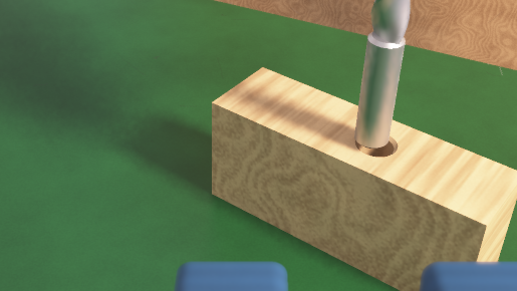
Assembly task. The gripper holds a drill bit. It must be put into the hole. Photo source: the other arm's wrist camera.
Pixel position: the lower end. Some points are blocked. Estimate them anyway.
[371, 140]
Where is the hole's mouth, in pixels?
[376, 144]
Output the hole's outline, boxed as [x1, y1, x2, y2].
[358, 133, 394, 155]
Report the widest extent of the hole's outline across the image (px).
36 px
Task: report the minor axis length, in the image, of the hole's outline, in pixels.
21 px
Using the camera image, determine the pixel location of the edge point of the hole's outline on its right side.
[394, 146]
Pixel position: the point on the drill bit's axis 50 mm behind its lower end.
[391, 6]
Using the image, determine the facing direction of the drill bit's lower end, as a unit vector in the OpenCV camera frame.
[-0.04, 0.80, 0.59]
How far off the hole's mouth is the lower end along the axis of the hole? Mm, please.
2.1 mm
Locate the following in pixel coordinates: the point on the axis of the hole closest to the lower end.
[377, 139]
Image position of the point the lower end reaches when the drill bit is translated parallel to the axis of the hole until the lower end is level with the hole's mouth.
[370, 145]
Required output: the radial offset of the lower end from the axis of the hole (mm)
2.4 mm
